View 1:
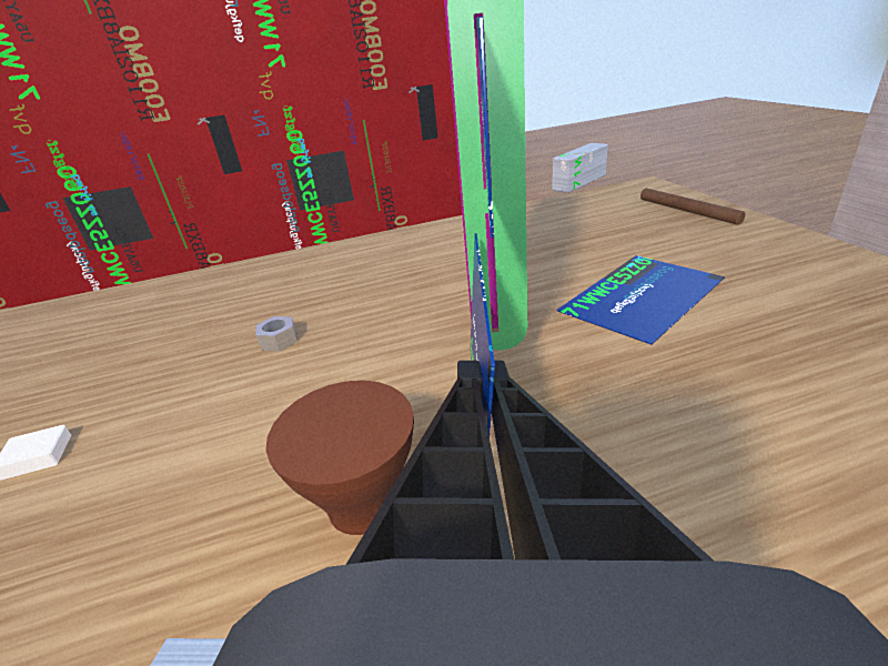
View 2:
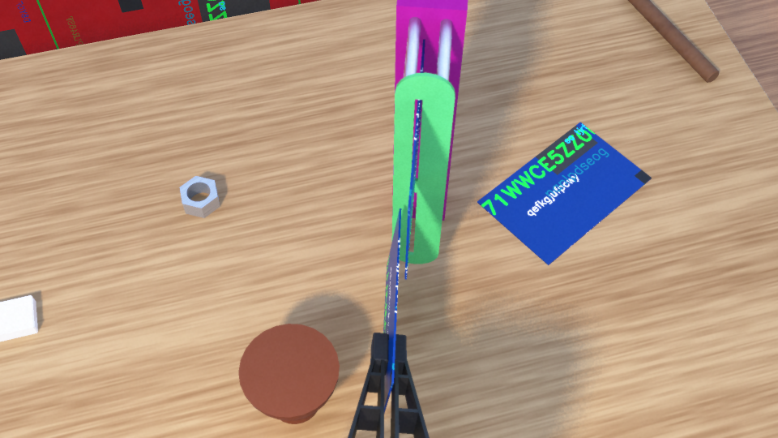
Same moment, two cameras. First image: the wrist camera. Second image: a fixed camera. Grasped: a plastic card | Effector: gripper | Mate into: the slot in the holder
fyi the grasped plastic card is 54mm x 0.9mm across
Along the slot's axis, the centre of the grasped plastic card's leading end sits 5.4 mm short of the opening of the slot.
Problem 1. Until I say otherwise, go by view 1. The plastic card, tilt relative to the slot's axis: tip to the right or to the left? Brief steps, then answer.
Tip at (473, 294)
50 mm back along its center line: (479, 366)
If it were straight, that would be at (473, 366)
The difference has a component of 6.5 px to the right
At about 3.03 px/mm, that's 6.5 / 3.03 = 2.1 mm
Its tail end leans asin(2.1 / 50) = 2° that way, so its tip points to the left
=> Left

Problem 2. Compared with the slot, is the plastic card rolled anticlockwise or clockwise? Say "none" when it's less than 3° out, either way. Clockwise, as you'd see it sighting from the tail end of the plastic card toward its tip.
Clockwise

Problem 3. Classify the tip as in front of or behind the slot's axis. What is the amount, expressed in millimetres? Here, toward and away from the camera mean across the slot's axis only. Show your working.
View 1: tip at (473, 294), slot at (492, 277)
View 2: tip at (393, 238), slot at (411, 225)
Let g be the gap along the axis, d the offset away from view 1's camera, and s the offset to the right in view 1
s ≈ -8.3 mm
In view 1 it looks 6.3 mm out along the axis: 0.44 g + 0.9 d + 0.04 s = 6.3
In view 2 it looks 7.1 mm out along the axis: 0.84 g + 0.54 d = 7.1
Solving: g = 5.4 mm, d = 4.7 mm
=> 4.7 mm behind

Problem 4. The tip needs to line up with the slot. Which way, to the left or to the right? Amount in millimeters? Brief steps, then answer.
Tip at (473, 294), slot at (492, 277)
Gap along the axis ≈ 5.4 mm
Pushed straight in, it lands at (473, 288)
Its miss has a component of 19.7 px to the left
Scale that way ≈ 2.37 px/mm
Offset = 19.7 / 2.37 = 8.3 mm
=> 8.3 mm right
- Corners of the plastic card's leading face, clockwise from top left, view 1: (474, 236), (476, 236), (472, 345), (470, 345)
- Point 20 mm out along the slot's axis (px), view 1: (494, 300)
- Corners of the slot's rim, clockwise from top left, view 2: (410, 192), (417, 192), (413, 255), (407, 254)
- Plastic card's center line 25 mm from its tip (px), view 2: (391, 283)
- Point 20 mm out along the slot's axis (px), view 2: (408, 260)
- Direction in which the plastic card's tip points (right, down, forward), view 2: [0.04, -0.84, 0.54]
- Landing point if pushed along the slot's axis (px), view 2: (394, 228)

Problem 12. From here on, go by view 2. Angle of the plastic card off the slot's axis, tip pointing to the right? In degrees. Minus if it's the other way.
-2

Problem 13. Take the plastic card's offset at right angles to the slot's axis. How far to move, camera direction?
4.8 mm toward the camera.

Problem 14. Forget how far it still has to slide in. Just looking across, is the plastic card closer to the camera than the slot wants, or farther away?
farther away
